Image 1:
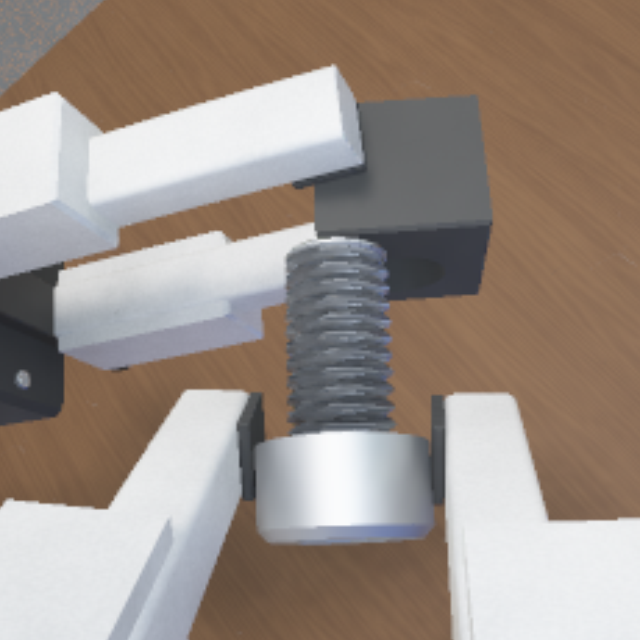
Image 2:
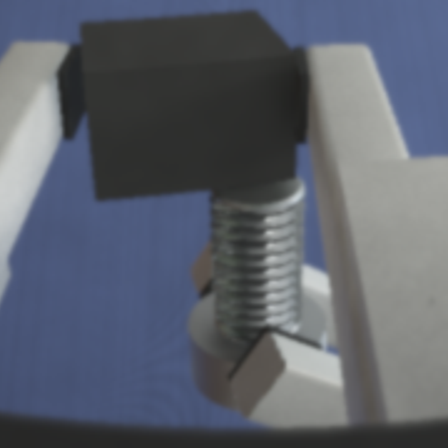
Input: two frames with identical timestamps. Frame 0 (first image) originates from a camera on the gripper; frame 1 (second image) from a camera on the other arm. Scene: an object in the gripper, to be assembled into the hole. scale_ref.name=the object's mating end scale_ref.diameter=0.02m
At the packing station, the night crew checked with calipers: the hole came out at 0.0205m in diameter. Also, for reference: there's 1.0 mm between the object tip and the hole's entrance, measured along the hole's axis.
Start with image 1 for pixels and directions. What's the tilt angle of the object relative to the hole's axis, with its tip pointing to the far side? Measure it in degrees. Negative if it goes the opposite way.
-1
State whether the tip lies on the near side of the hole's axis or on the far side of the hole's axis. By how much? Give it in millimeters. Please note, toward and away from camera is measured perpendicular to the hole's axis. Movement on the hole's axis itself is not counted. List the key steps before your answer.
Image 1: tip at [335, 254], hole at [396, 275]
Image 2: tip at [256, 183], hole at [171, 163]
Let g be the gap along the axis, d the offset away from image 1's camera, and s the offset to the right in image 1
s ≈ -11.7 mm
In image 1 it looks -4.7 mm out along the axis: 0.94 g + 0.35 d + 0.01 s = -4.7
In image 2 it looks 17.2 mm across the axis (right is positive): -0.99 d - 0.15 s = 17.2
Solving: g = 0.9 mm, d = -15.6 mm
Final answer: near side, 15.6 mm
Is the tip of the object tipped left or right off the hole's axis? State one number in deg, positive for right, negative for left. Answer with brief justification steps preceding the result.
Tip at [335, 254]
50 mm back along its center line: [345, 521]
If it were straight, that would be at [349, 521]
The difference has a component of 4.4 px left
At about 5.75 px/mm, that's 4.4 / 5.75 = 0.8 mm
Its rear end leans asin(0.8 / 50) = 1° that way, so its tip points right
Final answer: 1
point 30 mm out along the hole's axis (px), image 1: [406, 417]
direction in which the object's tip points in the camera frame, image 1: [-0.06, -0.92, 0.39]
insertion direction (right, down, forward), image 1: [-0.08, -0.91, 0.40]
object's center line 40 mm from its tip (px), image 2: [257, 333]
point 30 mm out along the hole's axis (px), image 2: [178, 276]
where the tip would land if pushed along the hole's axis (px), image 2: [256, 179]
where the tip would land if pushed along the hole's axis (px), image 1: [335, 250]
